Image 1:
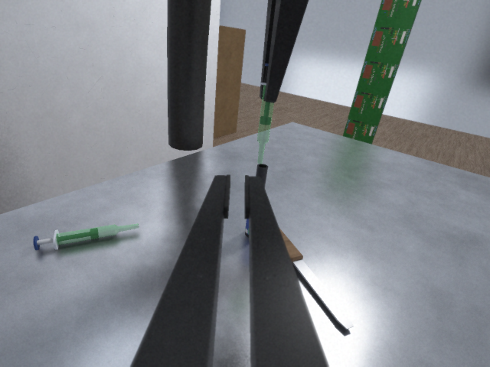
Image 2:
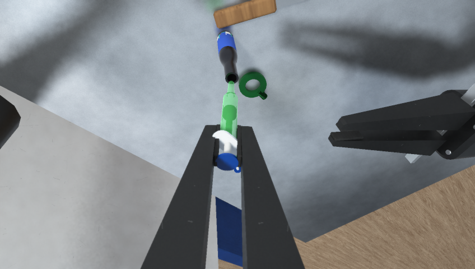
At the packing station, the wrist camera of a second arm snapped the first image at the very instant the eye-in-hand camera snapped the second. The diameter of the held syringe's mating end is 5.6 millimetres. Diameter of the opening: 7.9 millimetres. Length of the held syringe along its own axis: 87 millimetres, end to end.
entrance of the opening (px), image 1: [262, 166]
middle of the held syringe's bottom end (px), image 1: [259, 163]
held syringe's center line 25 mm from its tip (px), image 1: [263, 137]
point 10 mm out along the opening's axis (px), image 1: [264, 156]
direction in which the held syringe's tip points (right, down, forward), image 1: [-0.11, 0.92, 0.37]
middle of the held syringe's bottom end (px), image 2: [231, 83]
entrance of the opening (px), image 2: [231, 78]
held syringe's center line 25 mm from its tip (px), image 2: [230, 100]
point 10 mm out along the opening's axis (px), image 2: [233, 84]
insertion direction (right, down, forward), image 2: [-0.09, -0.66, 0.74]
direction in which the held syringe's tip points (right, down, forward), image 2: [0.02, -0.65, 0.76]
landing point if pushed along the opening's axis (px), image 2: [231, 81]
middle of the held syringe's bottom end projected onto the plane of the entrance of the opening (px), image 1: [259, 165]
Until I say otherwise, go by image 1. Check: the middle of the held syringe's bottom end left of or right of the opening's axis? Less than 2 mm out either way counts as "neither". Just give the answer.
left
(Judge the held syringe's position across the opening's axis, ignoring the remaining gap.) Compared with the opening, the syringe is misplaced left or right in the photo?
Left
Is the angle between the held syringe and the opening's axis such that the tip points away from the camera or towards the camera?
towards
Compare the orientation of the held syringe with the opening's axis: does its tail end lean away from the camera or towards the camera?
away
